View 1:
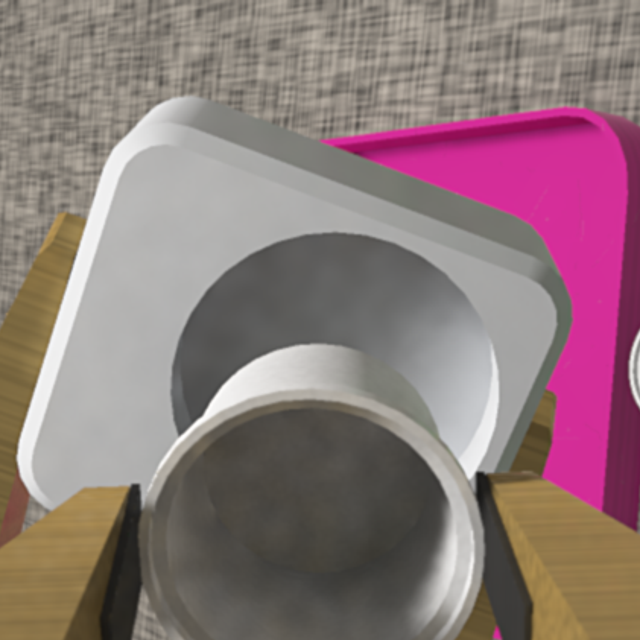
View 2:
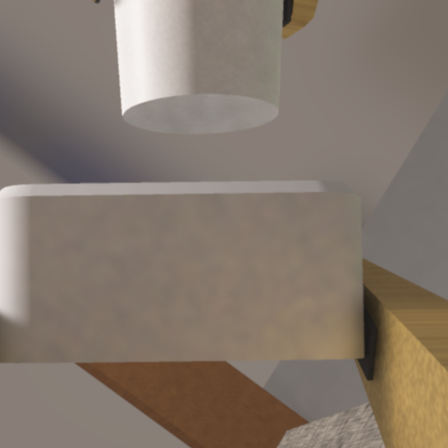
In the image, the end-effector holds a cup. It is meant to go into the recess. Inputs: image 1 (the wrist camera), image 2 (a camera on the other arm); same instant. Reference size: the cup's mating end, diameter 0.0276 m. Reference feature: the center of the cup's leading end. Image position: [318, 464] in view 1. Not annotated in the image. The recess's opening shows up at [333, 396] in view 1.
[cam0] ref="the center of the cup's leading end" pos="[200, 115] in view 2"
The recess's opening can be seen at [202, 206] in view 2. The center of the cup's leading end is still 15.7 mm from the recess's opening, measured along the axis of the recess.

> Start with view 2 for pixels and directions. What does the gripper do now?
It's lined up and straight, so push it straight in.
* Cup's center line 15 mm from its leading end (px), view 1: [313, 514]
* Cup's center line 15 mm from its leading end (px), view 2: [199, 32]
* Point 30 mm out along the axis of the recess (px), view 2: [199, 42]
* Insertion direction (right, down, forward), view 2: [0.01, 1.00, -0.04]
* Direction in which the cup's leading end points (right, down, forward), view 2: [0.01, 1.00, -0.04]
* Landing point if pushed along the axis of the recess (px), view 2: [201, 204]
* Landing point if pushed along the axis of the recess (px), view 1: [322, 419]
